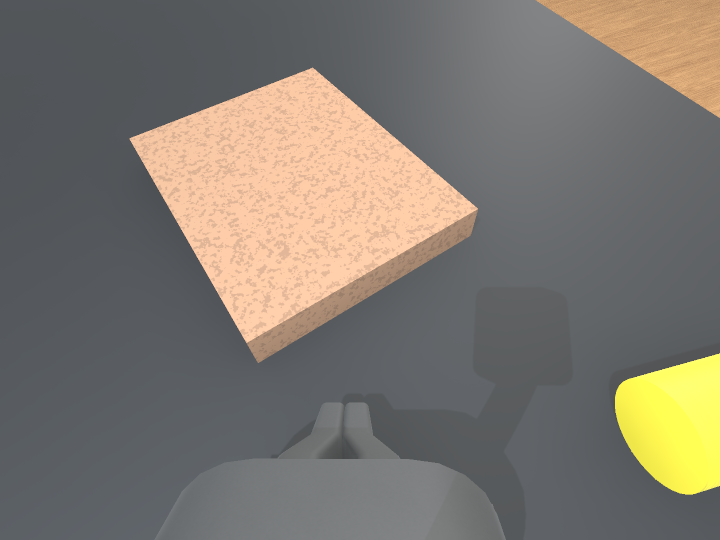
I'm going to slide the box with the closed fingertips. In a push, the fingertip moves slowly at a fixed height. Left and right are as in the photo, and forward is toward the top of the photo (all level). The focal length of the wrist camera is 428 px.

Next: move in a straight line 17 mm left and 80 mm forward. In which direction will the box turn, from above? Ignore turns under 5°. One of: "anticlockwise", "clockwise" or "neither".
neither

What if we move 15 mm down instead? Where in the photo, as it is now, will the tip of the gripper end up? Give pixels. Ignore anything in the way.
(347, 437)

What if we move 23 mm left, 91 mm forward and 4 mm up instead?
(304, 246)
